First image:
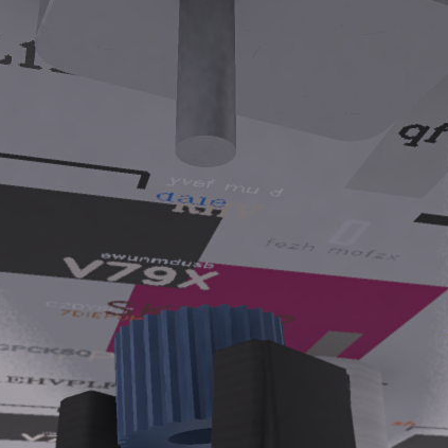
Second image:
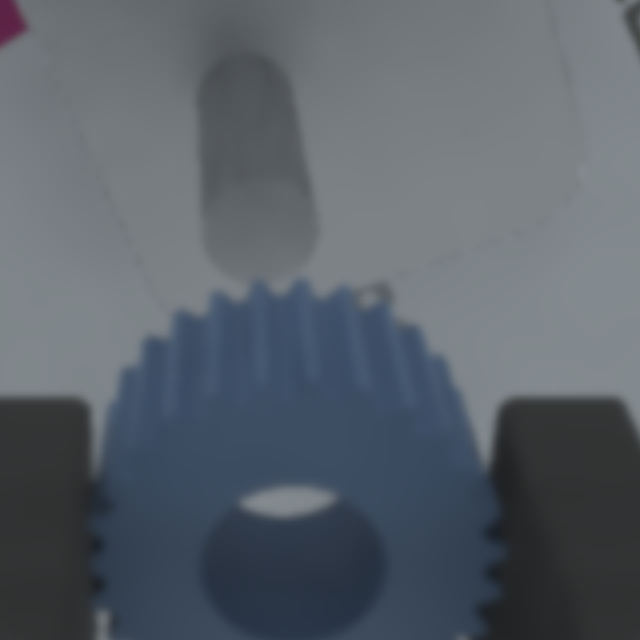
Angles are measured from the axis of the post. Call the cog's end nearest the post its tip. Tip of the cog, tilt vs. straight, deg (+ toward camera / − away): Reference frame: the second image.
-5°
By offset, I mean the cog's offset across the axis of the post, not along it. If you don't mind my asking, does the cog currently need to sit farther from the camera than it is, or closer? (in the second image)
closer
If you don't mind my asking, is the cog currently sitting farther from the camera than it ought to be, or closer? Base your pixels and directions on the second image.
farther
